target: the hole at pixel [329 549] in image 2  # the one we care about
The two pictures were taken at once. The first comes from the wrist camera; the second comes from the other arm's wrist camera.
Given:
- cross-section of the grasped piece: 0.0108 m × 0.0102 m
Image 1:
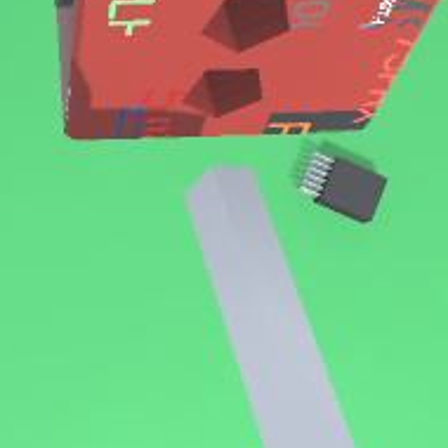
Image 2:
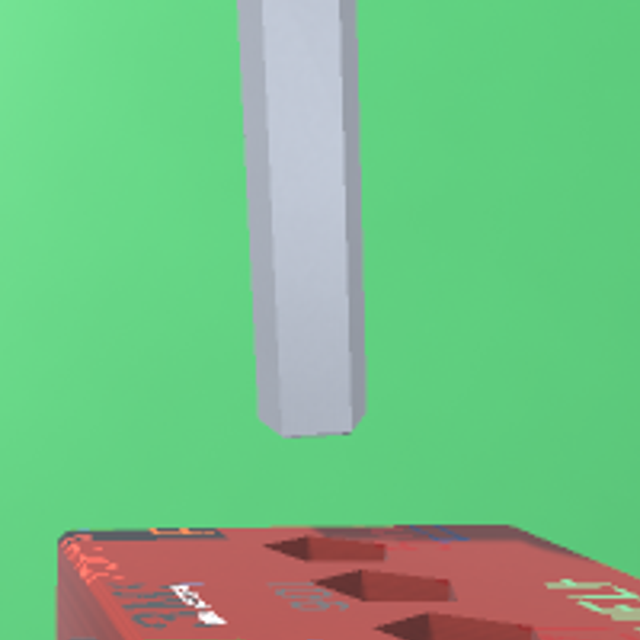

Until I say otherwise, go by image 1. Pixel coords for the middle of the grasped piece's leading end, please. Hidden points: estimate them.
(219, 186)
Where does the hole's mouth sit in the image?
(224, 92)
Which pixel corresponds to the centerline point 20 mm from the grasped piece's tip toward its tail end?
(254, 290)
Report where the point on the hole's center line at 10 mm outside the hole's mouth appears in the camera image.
(231, 148)
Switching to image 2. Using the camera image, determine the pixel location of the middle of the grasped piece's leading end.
(313, 423)
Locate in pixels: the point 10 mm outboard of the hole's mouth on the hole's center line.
(333, 449)
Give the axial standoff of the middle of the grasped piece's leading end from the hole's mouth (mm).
11.6
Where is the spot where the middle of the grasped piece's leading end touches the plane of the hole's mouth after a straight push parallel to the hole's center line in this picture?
(309, 533)
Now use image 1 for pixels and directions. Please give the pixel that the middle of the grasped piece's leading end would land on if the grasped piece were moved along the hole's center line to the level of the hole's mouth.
(211, 123)
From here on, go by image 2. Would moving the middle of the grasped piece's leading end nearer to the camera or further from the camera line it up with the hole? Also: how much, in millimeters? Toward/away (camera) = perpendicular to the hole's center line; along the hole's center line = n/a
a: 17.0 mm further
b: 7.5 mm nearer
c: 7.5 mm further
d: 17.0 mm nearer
b
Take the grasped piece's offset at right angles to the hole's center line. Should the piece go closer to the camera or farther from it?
Closer
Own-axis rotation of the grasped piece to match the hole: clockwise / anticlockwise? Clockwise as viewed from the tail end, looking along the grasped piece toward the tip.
Anticlockwise
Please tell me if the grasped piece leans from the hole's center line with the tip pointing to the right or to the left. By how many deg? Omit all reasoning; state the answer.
4 degrees right
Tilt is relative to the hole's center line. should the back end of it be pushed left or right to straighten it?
right
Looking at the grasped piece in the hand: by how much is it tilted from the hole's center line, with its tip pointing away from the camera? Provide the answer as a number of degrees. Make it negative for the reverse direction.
+11
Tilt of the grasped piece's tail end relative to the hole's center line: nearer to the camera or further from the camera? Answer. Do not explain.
Nearer
